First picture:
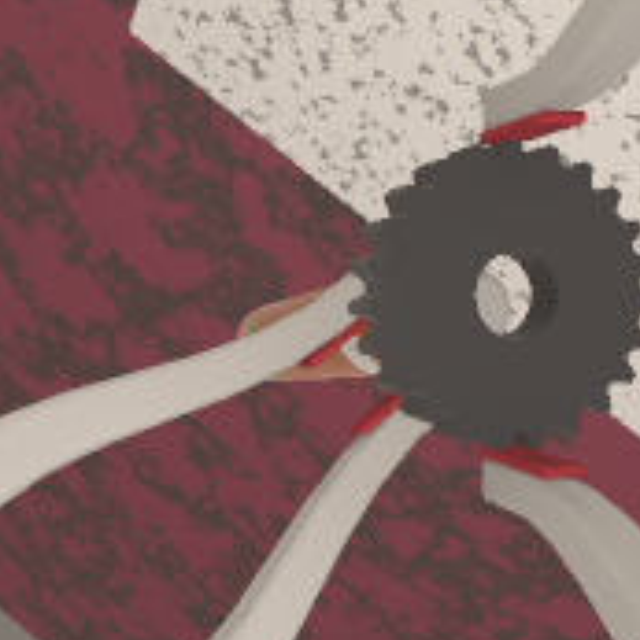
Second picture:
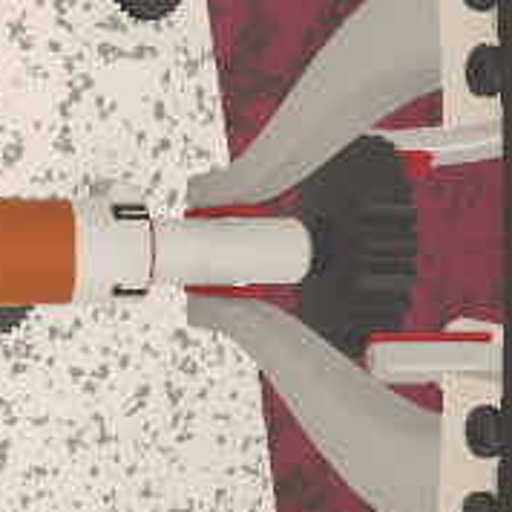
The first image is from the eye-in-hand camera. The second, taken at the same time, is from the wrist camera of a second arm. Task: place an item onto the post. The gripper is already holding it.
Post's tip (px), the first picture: (478, 307)
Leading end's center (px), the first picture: (492, 295)
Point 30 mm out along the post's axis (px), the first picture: (568, 291)
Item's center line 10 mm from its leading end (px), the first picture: (516, 295)
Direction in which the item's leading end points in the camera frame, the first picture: [-0.29, 0.02, 0.96]
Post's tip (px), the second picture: (301, 251)
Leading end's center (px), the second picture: (322, 245)
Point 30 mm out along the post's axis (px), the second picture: (435, 250)
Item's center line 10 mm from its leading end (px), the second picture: (370, 247)
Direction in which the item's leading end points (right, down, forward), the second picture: [-0.98, -0.02, -0.17]
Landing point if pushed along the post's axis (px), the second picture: (299, 245)
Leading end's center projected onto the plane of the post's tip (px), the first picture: (479, 297)

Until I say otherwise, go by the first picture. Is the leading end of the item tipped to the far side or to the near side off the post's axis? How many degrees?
Far side, 4°

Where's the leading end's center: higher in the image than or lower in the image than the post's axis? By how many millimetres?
Higher, 1.4 mm

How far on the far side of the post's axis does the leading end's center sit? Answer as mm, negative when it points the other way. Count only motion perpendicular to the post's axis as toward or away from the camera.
0.4

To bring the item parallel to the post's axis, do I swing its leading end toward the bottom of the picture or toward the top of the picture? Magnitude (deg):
Down, 4°

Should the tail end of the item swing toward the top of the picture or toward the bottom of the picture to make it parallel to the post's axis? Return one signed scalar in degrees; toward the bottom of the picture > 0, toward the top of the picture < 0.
-4
